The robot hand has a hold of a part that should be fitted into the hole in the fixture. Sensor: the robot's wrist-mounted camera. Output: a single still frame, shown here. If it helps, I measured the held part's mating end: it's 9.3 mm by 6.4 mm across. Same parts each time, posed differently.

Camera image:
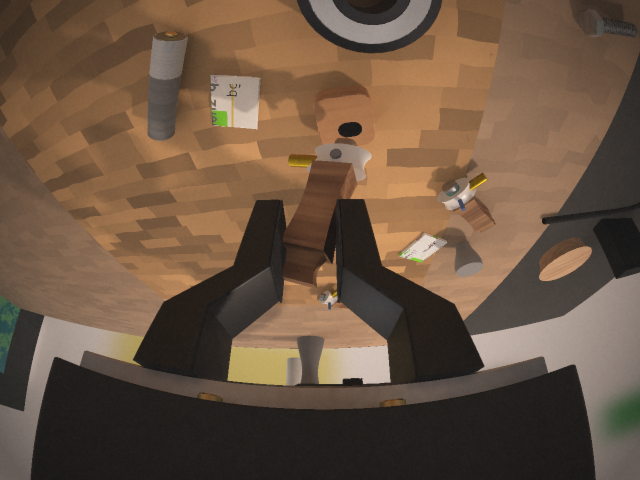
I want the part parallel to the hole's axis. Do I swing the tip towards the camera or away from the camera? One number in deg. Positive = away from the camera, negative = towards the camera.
10

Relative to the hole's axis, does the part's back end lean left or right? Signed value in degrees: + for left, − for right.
19

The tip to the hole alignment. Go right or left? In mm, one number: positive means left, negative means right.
-2.5

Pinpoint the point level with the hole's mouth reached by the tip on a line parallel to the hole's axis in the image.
(344, 128)

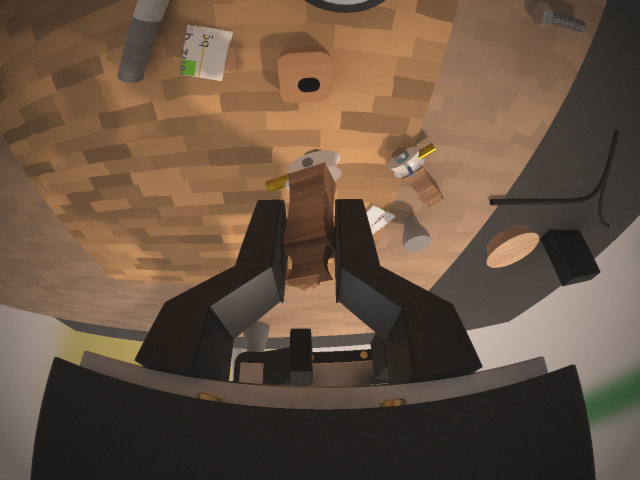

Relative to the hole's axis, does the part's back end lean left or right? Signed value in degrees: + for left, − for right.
4

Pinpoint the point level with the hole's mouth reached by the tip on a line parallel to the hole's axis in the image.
(310, 121)

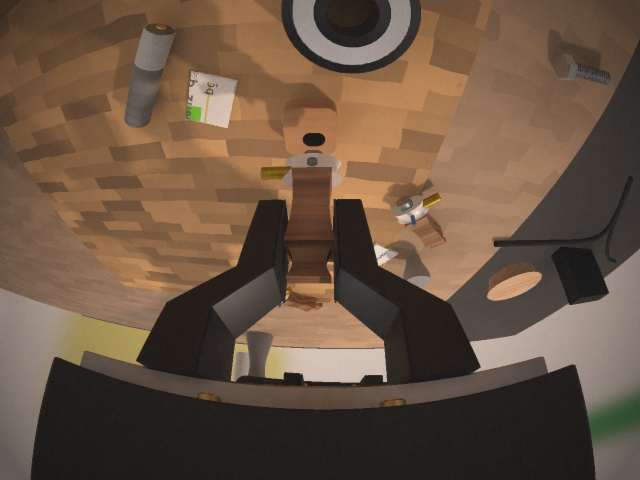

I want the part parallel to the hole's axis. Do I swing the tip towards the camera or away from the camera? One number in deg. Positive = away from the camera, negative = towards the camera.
0

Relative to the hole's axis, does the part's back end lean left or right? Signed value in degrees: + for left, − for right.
0

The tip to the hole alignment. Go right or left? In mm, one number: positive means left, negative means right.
0.0

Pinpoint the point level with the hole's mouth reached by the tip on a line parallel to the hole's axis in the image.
(313, 139)

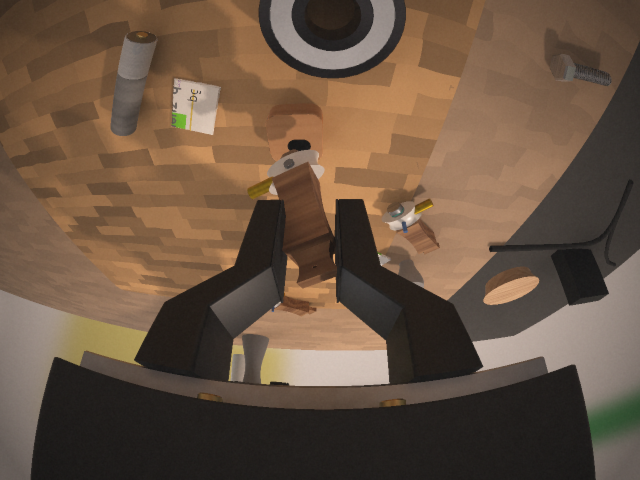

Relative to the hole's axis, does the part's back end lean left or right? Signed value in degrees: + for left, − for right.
-12

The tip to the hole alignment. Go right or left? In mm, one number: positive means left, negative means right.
-3.1

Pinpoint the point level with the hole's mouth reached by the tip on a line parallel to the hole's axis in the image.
(292, 145)

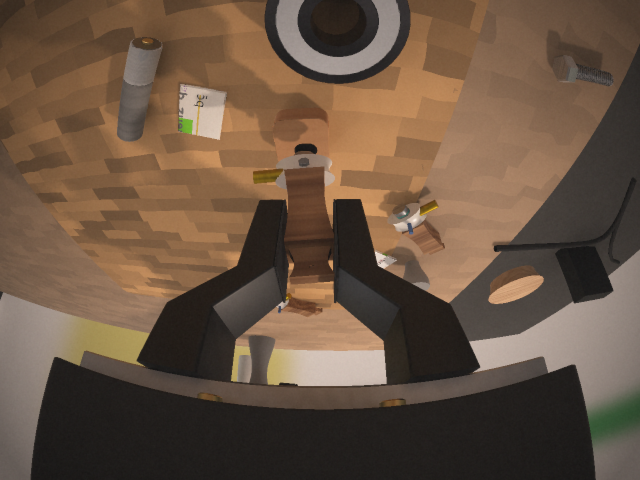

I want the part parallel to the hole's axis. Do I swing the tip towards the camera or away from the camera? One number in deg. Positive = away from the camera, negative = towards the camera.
-1

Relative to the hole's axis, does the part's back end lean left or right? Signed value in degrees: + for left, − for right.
-5

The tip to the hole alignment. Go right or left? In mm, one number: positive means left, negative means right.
-0.7

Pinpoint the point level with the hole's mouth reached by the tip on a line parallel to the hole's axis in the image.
(304, 146)

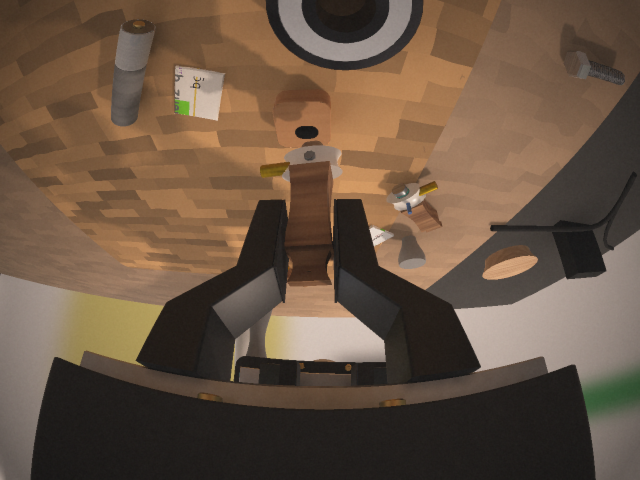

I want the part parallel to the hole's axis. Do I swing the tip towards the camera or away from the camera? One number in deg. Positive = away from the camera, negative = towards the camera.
0

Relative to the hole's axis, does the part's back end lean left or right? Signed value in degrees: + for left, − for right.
0

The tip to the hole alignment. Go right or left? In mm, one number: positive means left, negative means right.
2.8

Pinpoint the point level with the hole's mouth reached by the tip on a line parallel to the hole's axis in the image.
(313, 130)

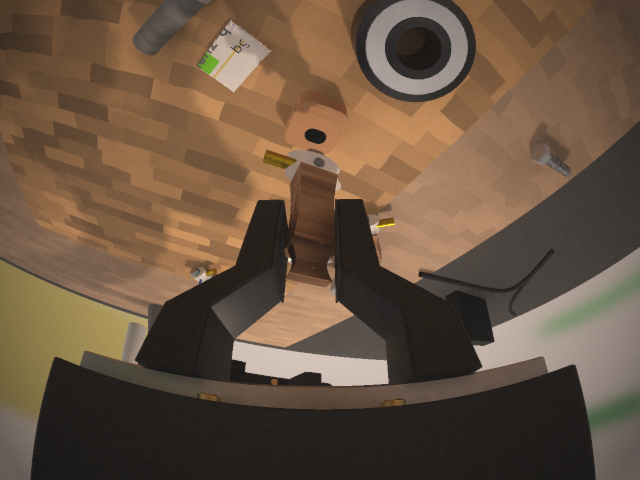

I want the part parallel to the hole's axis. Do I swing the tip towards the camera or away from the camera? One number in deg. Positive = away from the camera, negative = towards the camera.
0

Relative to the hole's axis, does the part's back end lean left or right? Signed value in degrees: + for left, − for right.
0

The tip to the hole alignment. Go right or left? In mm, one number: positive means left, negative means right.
-0.1

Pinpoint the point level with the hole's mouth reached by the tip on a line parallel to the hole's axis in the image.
(315, 136)

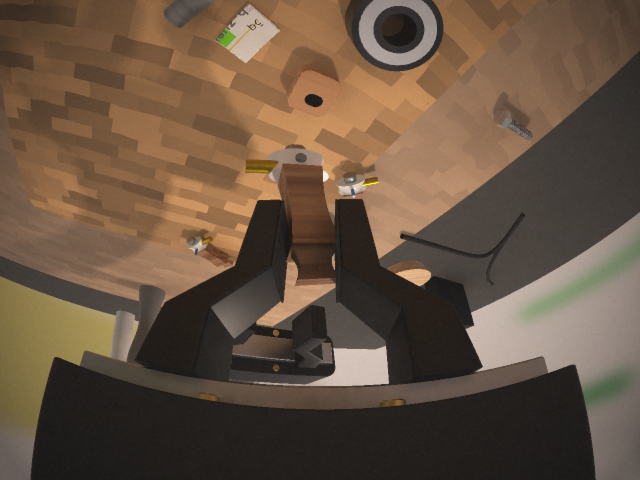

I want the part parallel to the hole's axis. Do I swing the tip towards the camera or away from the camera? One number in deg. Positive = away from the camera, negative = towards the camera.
4

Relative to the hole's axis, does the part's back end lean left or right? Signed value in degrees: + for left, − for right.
-6

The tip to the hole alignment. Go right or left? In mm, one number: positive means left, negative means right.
-10.3

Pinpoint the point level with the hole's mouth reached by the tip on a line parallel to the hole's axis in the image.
(295, 97)
